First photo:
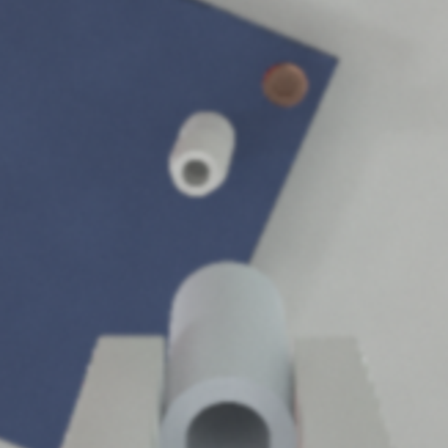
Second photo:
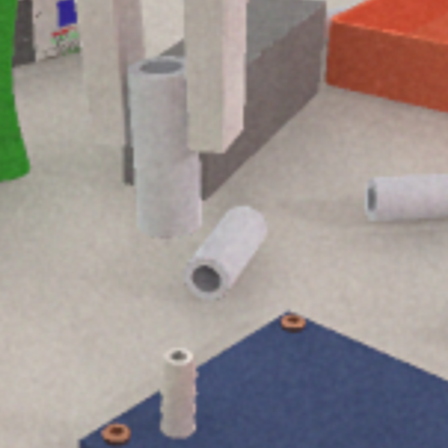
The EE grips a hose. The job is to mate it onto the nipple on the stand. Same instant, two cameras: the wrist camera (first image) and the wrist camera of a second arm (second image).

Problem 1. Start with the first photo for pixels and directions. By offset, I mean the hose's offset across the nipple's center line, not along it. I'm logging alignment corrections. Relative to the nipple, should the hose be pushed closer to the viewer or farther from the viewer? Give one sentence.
It should be pushed closer to the viewer.
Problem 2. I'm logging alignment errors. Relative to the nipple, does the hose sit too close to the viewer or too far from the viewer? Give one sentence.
It sits too far from the viewer.
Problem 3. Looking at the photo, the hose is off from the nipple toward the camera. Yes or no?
No
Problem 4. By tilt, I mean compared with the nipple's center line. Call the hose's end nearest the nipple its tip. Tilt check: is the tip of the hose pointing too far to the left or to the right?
left
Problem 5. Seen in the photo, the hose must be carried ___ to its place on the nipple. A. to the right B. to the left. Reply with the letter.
B
